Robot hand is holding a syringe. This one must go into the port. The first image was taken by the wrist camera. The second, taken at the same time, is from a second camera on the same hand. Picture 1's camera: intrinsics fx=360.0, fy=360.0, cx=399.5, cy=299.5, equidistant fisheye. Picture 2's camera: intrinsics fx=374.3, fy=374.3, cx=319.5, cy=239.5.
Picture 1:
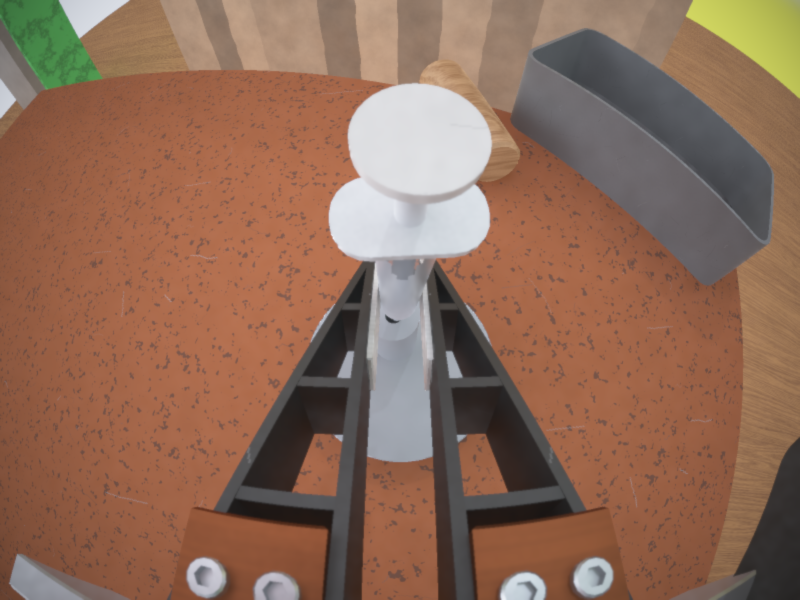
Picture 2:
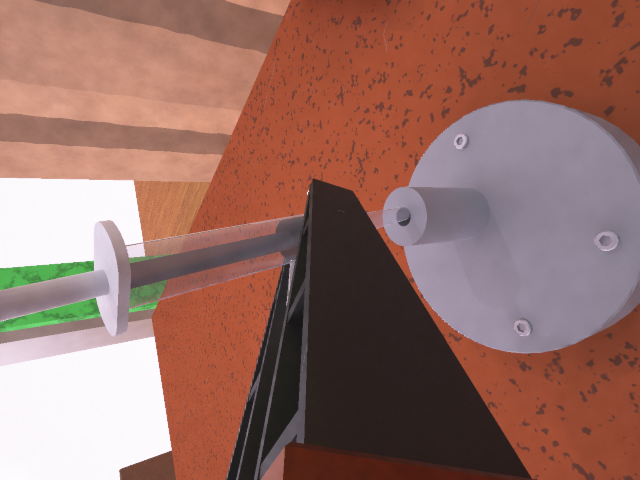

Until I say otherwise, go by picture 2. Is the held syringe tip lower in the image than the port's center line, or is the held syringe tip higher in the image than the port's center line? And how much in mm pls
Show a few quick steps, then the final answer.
Tip at (403,213), port at (403,216)
Gap along the axis ≈ 0.5 mm
Pushed straight in, it lands at (405,213)
Its miss has a component of 3.2 px toward the top of the picture
Scale that way ≈ 3.57 px/mm
Offset = 3.2 / 3.57 = 0.9 mm
Final answer: 0.9 mm higher

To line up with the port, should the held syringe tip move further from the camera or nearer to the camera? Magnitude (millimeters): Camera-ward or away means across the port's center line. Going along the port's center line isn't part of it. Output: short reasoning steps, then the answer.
Picture 2: tip at (403,213), port at (403,216)
Picture 1: tip at (397,314), port at (393,315)
Let g be the gap along the axis, d the offset away from picture 2's camera, and s the offset downward in picture 2
s ≈ -0.9 mm
In picture 2 it looks -0.2 mm out along the axis: 0.69 g + 0.73 d = -0.2
In picture 1 it looks 1.2 mm across the axis (right is positive): -0.63 d - 0.78 s = 1.2
Solving: g = 0.5 mm, d = -0.8 mm
Final answer: 0.8 mm further

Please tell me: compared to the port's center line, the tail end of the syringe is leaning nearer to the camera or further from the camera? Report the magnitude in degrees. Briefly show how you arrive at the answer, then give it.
If it were straight, the syringe would be seen about 43° from end-on
It's seen about 34° from end-on
Its tail end leans 43 - 34 = 9° nearer to the camera, so its tip points further from the camera
Final answer: 9° nearer

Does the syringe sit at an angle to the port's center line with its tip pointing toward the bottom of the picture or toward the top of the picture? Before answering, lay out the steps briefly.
Tip at (403,213)
50 mm back along its center line: (254,247)
If it were straight, that would be at (232,219)
The difference has a component of 27.8 px toward the bottom of the picture
At about 5.07 px/mm, that's 27.8 / 5.07 = 5.5 mm
Its tail end leans asin(5.5 / 50) = 6° that way, so its tip points toward the top of the picture
Final answer: up
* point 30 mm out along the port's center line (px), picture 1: (391,273)
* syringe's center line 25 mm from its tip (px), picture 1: (399,299)
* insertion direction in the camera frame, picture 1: [0.00, 0.38, 0.92]
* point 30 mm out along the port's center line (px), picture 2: (314,220)
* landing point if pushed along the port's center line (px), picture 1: (397,315)
